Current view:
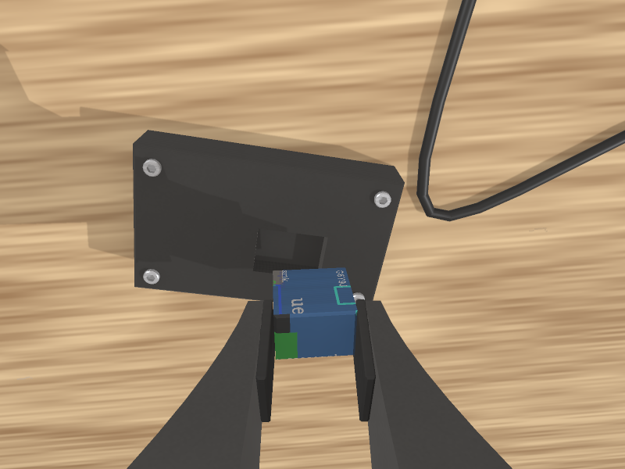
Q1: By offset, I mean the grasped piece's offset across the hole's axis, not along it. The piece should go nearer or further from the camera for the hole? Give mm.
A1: Nearer, 3.8 mm.
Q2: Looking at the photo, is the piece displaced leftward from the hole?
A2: No
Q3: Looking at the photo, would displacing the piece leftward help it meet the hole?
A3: Yes
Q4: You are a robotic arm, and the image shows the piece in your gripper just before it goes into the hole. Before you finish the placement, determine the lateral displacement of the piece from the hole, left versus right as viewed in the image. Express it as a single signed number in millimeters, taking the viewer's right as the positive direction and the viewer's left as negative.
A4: +5.3 mm
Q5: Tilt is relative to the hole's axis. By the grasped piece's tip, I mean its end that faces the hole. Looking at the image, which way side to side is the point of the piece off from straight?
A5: Left
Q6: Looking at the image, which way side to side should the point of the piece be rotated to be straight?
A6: Right
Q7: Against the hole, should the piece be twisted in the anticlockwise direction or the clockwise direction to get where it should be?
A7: clockwise
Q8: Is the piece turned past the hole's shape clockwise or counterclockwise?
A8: counterclockwise
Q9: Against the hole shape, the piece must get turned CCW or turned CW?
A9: CW
